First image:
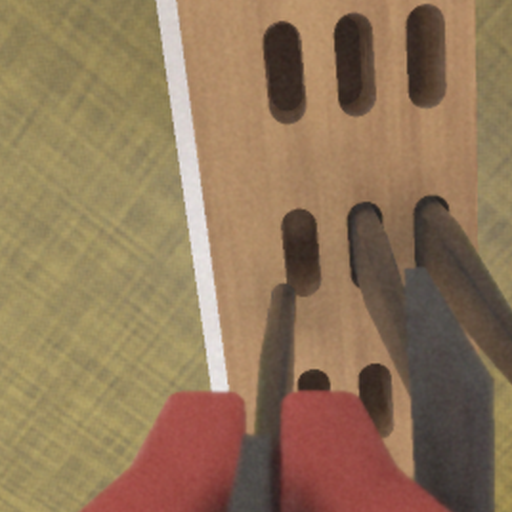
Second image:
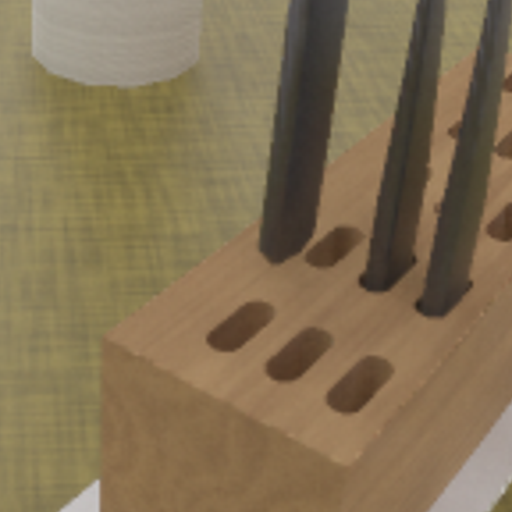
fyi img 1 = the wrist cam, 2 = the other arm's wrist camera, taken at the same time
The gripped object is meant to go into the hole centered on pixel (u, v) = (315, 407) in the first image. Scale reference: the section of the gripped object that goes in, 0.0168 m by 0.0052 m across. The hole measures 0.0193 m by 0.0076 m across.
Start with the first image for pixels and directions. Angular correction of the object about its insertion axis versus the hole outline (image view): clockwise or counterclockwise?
counterclockwise

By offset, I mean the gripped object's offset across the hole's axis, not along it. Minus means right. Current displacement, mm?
6.1 mm

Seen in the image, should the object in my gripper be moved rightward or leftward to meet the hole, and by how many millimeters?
Rightward, 6.1 mm

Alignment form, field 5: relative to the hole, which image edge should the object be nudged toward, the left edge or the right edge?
Right edge

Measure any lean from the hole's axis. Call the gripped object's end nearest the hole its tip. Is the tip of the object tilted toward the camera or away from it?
away

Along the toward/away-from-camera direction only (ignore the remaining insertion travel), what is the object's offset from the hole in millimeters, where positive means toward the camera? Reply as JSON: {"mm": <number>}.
{"mm": 22.9}

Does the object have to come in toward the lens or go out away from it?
out

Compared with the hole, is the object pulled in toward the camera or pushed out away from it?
Pulled in
